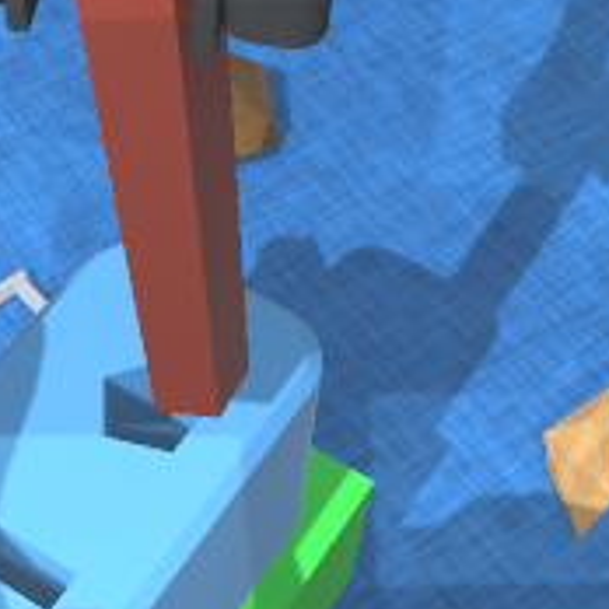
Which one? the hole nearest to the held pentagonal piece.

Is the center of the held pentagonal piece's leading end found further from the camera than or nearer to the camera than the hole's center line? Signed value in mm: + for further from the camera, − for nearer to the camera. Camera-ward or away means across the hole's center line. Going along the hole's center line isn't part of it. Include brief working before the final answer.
Tip at (195, 379), hole at (152, 404)
Gap along the axis ≈ 10.2 mm
Pushed straight in, it lands at (196, 426)
Its miss has a component of 23.7 px nearer to the camera
Scale that way ≈ 7.07 px/mm
Offset = 23.7 / 7.07 = 3.4 mm
Answer: -3.4
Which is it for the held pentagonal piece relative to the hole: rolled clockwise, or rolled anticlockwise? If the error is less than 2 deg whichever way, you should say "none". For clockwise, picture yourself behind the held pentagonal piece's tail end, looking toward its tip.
anticlockwise
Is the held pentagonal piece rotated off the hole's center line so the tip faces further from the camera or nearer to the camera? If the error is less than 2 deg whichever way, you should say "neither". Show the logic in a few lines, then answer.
Tip at (195, 379)
30 mm back along its center line: (170, 194)
If it were straight, that would be at (193, 193)
The difference has a component of 0.7 px nearer to the camera
At about 8.41 px/mm, that's 0.7 / 8.41 = 0.1 mm
Its tail end leans asin(0.1 / 30) = 0° that way
Answer: neither
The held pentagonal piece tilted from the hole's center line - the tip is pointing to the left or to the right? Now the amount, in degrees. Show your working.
Tip at (195, 379)
30 mm back along its center line: (170, 194)
If it were straight, that would be at (193, 193)
The difference has a component of 22.9 px to the left
At about 11.07 px/mm, that's 22.9 / 11.07 = 2.1 mm
Its tail end leans asin(2.1 / 30) = 4° that way, so its tip points to the right
Answer: 4 deg right
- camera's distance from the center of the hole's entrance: 14.8 cm
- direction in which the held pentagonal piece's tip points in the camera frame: [0.04, 0.47, 0.88]
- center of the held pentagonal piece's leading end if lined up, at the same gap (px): (149, 356)
